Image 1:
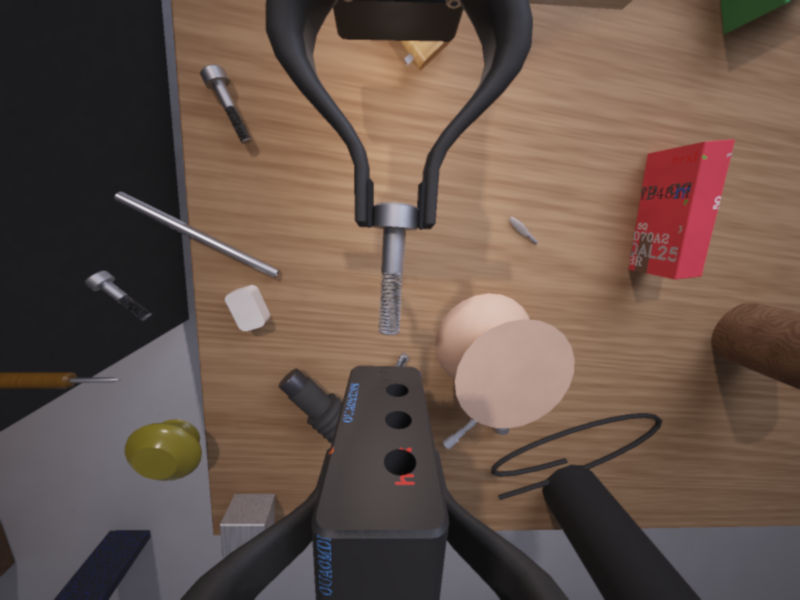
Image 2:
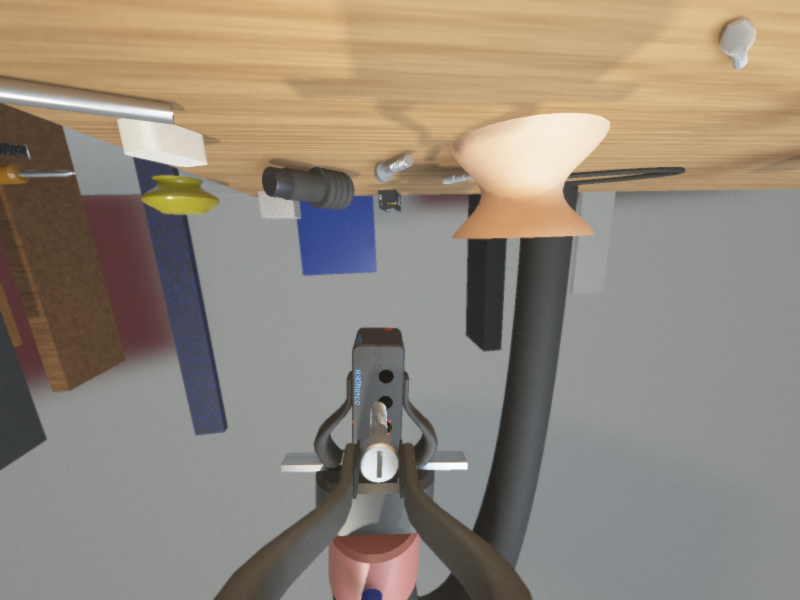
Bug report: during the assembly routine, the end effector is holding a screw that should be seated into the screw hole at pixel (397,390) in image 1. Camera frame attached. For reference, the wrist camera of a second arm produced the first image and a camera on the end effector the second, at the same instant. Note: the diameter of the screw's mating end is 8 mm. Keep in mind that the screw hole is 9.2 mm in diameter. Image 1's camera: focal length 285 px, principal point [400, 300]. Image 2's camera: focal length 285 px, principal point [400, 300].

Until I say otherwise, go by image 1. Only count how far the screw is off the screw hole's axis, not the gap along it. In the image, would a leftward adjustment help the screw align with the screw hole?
No
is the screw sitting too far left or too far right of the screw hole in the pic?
too far left
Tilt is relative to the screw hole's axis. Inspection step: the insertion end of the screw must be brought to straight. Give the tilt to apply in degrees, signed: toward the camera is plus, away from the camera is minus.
-6.4°
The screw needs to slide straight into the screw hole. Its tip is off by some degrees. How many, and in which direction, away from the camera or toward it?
6.4 degrees, toward the camera.
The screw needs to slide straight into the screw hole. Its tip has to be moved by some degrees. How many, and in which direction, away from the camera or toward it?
6.4 degrees, away from the camera.
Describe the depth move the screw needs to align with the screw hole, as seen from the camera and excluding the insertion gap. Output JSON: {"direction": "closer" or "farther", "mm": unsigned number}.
{"direction": "farther", "mm": 4.8}
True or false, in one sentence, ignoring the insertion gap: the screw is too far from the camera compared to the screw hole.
False, it is not too far from the camera.
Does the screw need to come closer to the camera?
No.
